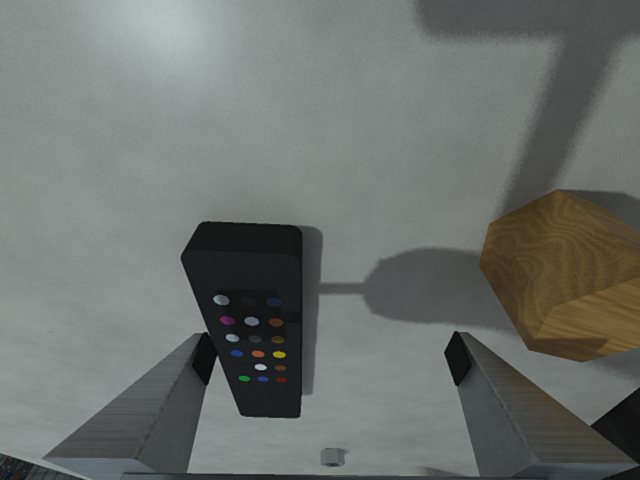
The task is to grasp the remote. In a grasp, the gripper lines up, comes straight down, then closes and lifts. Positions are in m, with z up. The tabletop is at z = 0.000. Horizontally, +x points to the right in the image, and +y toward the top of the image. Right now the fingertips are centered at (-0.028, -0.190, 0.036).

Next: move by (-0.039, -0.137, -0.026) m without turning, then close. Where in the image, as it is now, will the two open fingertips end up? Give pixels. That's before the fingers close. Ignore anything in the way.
(216, 401) and (338, 402)

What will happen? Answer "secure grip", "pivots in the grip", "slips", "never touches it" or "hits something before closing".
secure grip

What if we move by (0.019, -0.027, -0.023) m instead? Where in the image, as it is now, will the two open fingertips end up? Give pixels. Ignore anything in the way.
(272, 330) and (455, 329)

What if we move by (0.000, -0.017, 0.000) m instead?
(222, 361) and (437, 361)
